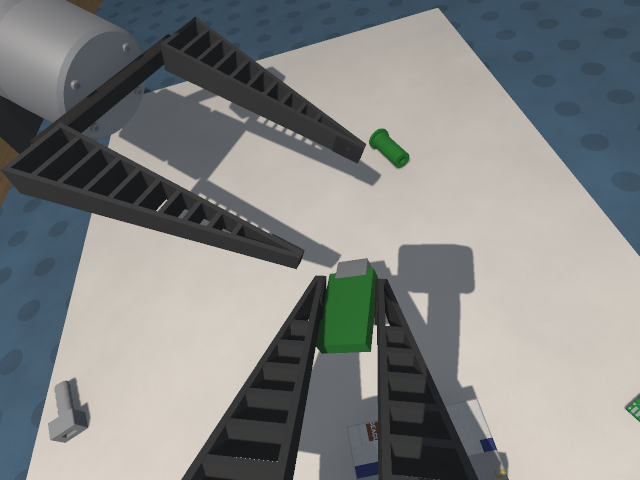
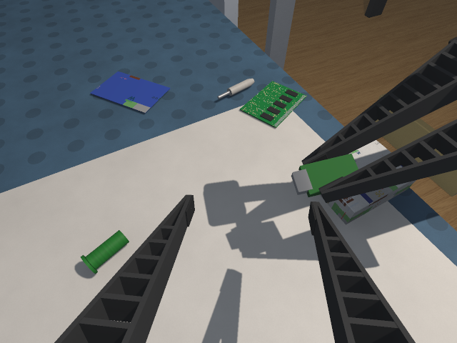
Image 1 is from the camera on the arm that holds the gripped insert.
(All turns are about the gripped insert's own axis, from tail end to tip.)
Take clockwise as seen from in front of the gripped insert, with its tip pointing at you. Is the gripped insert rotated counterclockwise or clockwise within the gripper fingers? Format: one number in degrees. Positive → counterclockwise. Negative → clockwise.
-21.3

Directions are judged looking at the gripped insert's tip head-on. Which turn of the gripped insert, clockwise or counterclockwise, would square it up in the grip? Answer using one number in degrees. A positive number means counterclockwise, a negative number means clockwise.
+21.3

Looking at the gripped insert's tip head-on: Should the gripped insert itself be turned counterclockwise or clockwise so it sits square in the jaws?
Counterclockwise

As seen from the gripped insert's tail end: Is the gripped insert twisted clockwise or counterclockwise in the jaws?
Counterclockwise
